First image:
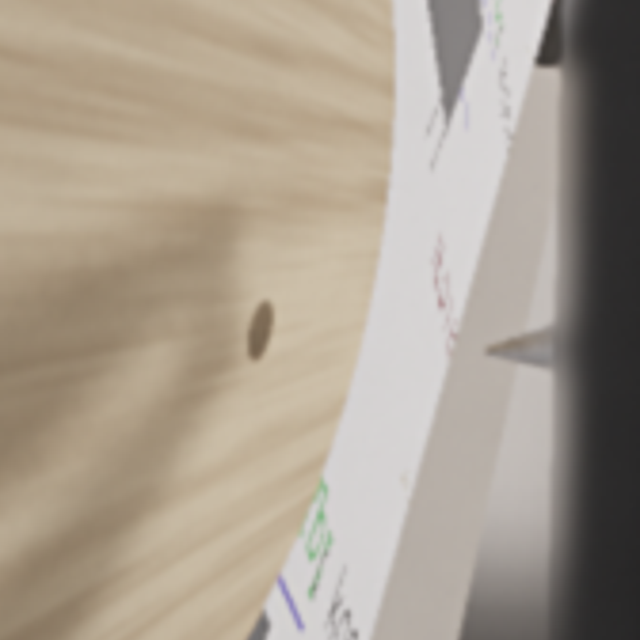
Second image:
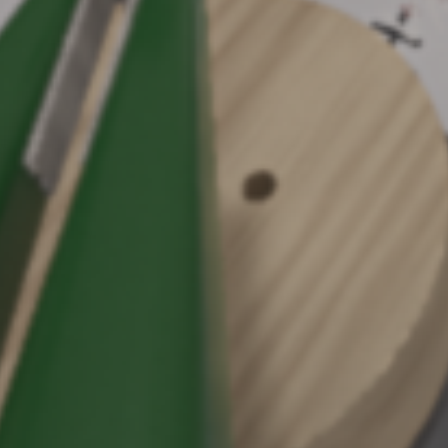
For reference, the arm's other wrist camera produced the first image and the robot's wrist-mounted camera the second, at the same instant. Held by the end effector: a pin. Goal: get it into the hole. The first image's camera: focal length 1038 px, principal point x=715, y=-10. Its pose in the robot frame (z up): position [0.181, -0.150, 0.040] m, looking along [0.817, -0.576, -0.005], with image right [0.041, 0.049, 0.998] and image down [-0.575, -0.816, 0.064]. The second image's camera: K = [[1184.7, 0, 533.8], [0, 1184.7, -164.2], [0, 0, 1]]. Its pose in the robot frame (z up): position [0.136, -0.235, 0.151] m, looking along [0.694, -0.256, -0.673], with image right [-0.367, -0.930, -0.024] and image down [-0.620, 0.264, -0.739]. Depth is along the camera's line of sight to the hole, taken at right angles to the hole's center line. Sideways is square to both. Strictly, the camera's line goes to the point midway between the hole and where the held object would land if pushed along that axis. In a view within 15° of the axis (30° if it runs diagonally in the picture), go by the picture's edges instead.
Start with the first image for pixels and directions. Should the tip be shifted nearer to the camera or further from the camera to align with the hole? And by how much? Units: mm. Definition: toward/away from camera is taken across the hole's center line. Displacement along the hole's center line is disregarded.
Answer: Further, 6.4 mm

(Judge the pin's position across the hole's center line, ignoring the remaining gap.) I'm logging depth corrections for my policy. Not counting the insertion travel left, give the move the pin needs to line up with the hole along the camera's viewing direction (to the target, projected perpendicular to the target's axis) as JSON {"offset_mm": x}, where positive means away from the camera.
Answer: {"offset_mm": 6.4}

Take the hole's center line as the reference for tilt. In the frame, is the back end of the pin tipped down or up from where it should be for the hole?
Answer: up

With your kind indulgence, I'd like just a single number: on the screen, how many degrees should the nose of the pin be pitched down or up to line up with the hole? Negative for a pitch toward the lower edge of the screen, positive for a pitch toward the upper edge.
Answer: +7.0°

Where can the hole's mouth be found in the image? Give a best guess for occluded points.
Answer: x=260, y=330

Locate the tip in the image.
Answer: x=486, y=351

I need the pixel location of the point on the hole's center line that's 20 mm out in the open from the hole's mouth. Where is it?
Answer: x=489, y=345

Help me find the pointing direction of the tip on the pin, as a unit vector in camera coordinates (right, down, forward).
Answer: [-1.00, 0.03, -0.08]

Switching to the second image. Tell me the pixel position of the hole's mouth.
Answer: x=258, y=186

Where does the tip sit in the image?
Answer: x=196, y=137

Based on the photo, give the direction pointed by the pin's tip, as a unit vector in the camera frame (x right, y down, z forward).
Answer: [0.10, 0.80, 0.59]

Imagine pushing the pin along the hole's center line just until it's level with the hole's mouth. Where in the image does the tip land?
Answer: x=229, y=222

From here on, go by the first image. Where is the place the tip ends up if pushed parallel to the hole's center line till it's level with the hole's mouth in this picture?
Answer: x=228, y=334
